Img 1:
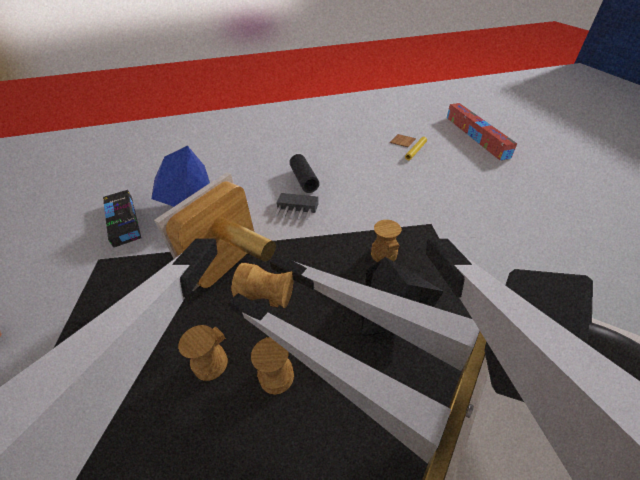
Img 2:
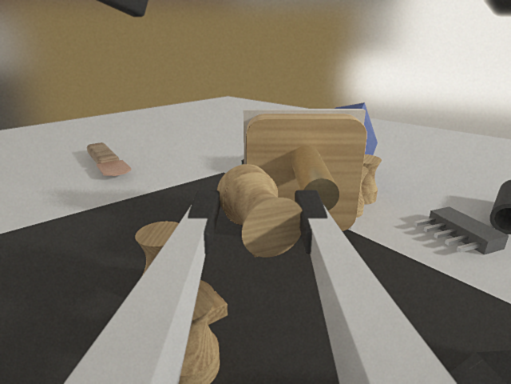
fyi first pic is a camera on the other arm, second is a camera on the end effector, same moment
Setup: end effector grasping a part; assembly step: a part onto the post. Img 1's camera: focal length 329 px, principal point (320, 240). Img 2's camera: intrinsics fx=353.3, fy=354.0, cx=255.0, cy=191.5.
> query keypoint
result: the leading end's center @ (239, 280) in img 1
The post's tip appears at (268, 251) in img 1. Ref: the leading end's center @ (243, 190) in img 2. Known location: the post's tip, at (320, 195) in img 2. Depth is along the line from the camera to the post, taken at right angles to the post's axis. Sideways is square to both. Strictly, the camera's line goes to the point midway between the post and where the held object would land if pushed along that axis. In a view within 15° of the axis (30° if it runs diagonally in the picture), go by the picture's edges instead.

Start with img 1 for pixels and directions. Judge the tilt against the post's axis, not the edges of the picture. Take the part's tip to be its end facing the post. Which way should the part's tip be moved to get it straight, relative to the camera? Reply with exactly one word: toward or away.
away
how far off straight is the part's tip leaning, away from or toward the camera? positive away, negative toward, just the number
-11.7°
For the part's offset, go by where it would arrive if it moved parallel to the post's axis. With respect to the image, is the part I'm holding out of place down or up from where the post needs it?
down
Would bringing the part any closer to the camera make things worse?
Yes
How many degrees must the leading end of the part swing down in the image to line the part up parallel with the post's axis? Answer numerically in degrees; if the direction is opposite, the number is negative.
-16.5
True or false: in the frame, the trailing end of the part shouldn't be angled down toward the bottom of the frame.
False
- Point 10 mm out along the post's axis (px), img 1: (279, 256)
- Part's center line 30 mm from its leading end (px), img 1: (285, 289)
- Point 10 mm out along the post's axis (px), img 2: (324, 206)
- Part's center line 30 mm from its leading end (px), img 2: (271, 225)
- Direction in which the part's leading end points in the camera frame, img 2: [-0.34, -0.40, 0.85]
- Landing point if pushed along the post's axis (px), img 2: (244, 186)
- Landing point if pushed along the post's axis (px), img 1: (234, 277)
